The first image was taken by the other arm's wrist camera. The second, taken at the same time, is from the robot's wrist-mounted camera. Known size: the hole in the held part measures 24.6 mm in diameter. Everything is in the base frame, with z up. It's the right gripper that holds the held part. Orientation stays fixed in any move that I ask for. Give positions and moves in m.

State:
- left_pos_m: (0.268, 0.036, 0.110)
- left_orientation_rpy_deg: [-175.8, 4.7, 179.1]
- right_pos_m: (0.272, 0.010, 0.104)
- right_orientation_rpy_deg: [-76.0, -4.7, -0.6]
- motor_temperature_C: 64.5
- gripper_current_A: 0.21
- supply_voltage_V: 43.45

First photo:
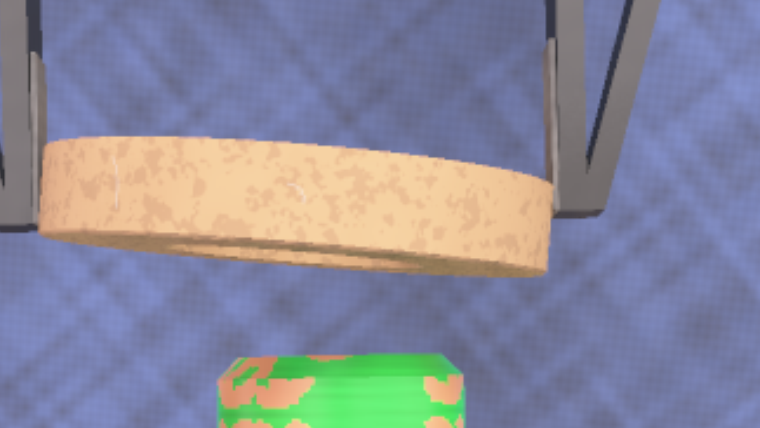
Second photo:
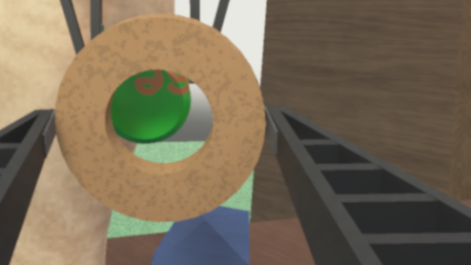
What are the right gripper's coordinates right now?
(0.272, 0.010, 0.104)

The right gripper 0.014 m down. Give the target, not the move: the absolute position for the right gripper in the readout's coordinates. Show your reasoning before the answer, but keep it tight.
Now at (0.272, 0.010, 0.104)
Move by (0.000, 0.000, -0.014)
x: 0.272 + 0.000 = 0.272
y: 0.010 + 0.000 = 0.010
z: 0.104 - 0.014 = 0.090
Answer: (0.272, 0.010, 0.090)
